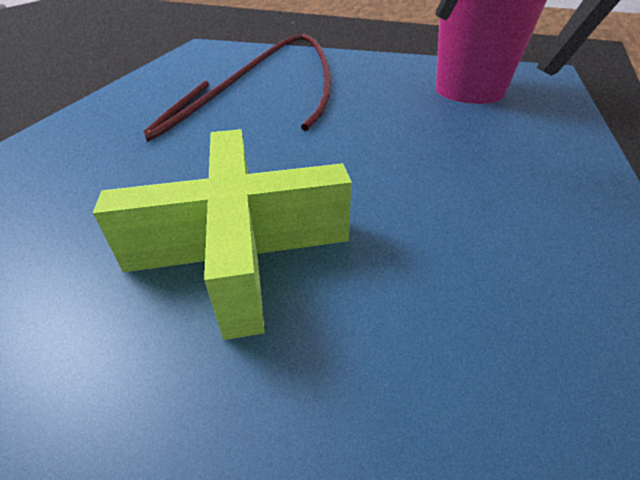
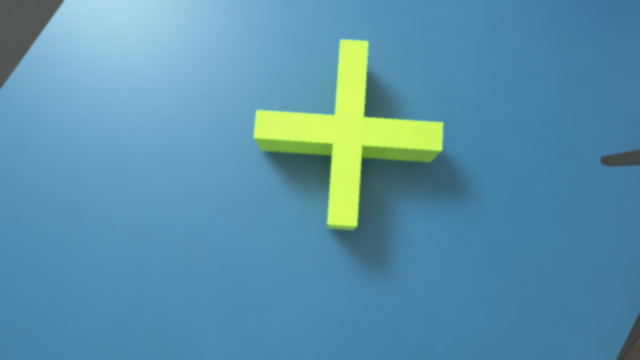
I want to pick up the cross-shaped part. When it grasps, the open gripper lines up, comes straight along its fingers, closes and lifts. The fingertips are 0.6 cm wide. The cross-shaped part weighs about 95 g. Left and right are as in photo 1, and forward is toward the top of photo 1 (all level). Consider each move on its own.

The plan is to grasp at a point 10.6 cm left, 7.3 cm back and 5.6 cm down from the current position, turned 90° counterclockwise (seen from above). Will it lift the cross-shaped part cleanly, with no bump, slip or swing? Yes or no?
Yes

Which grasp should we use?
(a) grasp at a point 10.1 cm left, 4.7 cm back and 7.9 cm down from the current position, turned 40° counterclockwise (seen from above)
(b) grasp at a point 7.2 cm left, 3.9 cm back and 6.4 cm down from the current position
(b)

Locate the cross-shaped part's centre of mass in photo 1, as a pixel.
[233, 217]

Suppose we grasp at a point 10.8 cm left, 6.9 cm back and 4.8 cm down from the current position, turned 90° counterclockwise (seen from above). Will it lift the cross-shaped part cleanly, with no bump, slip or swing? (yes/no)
yes

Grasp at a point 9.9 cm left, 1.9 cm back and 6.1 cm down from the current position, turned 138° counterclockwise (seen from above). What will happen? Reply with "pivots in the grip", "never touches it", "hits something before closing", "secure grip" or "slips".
hits something before closing

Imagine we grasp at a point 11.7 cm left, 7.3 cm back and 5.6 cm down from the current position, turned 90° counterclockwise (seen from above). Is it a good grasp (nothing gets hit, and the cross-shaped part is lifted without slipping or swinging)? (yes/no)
yes

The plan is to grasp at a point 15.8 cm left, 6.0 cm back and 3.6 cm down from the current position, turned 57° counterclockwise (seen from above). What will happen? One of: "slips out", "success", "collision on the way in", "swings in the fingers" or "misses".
misses

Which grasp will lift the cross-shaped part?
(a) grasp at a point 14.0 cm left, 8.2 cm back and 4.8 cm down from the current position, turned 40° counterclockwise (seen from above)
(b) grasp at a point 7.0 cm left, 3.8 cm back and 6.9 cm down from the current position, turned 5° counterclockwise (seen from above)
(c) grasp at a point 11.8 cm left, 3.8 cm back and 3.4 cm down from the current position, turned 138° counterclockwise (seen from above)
(b)

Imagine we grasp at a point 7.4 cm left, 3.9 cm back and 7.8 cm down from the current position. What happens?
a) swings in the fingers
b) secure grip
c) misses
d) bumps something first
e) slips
d

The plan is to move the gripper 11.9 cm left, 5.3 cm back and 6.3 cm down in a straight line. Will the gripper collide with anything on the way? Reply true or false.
true
